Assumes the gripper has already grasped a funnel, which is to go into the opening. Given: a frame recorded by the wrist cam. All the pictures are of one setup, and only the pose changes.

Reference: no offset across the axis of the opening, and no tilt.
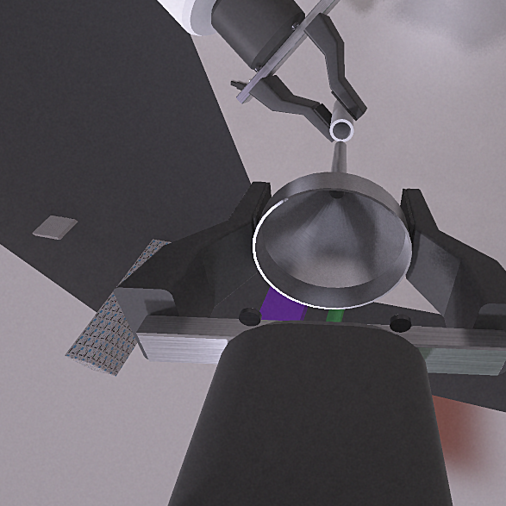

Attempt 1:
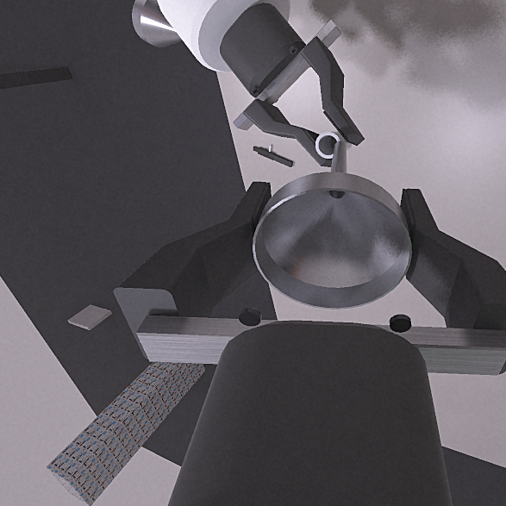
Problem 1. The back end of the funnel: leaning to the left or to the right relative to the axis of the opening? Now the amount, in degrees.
Right, 7°

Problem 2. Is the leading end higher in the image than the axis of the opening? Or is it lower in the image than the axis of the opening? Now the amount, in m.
Lower, 0.001 m

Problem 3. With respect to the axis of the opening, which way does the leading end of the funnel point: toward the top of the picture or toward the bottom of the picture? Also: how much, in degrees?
Up, 20°

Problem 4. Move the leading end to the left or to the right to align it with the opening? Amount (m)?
Left, 0.007 m

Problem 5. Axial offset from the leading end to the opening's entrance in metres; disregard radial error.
Unclear from nearly end-on: probably 0.000 to 0.015 m. A side view would help.

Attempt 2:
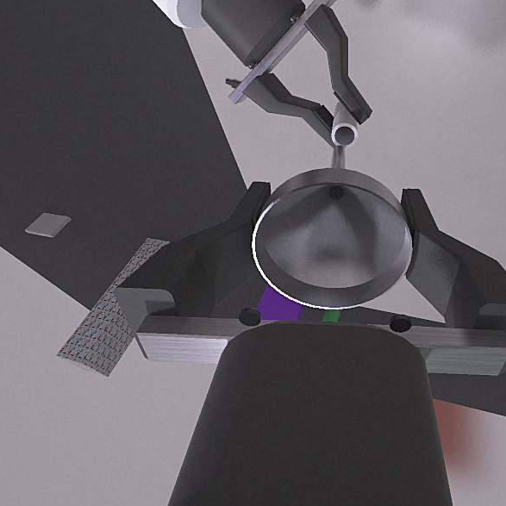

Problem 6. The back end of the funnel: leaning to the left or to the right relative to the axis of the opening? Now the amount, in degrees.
0°

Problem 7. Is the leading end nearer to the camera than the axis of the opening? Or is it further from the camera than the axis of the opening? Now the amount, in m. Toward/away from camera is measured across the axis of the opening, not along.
Further, 0.008 m

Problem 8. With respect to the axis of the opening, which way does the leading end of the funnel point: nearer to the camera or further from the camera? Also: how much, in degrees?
Further, 2°

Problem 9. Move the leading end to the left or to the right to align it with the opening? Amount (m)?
Right, 0.003 m

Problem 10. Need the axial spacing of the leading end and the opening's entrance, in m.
0.003 m

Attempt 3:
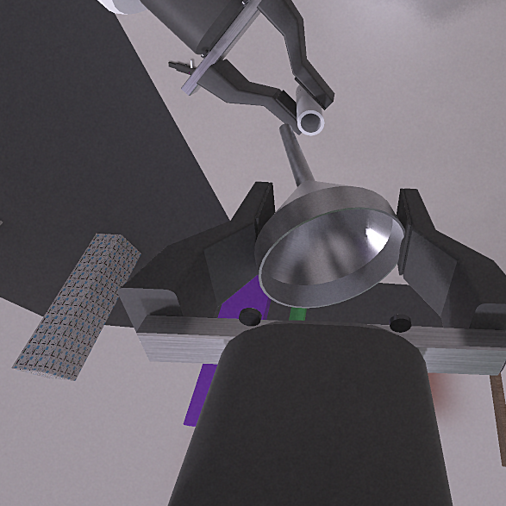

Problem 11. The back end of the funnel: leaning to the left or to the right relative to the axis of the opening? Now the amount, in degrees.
Right, 11°

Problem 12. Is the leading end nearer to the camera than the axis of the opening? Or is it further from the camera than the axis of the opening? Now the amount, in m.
0.000 m

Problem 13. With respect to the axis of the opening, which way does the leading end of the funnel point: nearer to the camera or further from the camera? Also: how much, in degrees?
Nearer, 6°

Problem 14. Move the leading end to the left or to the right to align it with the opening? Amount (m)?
Right, 0.013 m

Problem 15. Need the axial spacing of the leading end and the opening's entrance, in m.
0.007 m

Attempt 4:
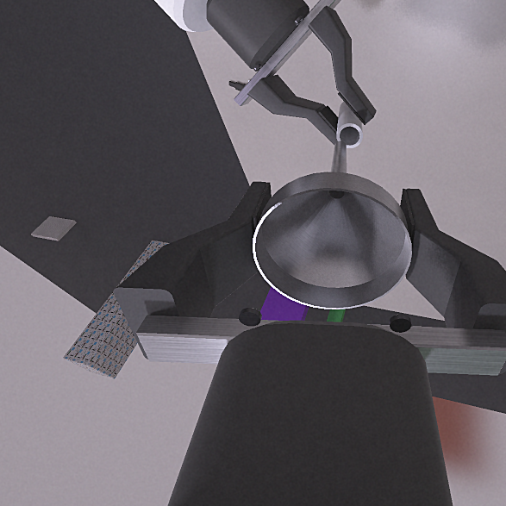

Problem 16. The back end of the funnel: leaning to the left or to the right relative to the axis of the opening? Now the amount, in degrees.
0°

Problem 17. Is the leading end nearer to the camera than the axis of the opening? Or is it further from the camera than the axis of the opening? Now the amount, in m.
Further, 0.005 m

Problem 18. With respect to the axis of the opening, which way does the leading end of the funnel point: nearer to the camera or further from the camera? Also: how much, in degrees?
0°

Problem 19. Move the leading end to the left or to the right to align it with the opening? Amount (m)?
Right, 0.005 m

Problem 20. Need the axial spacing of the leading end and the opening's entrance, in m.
0.005 m
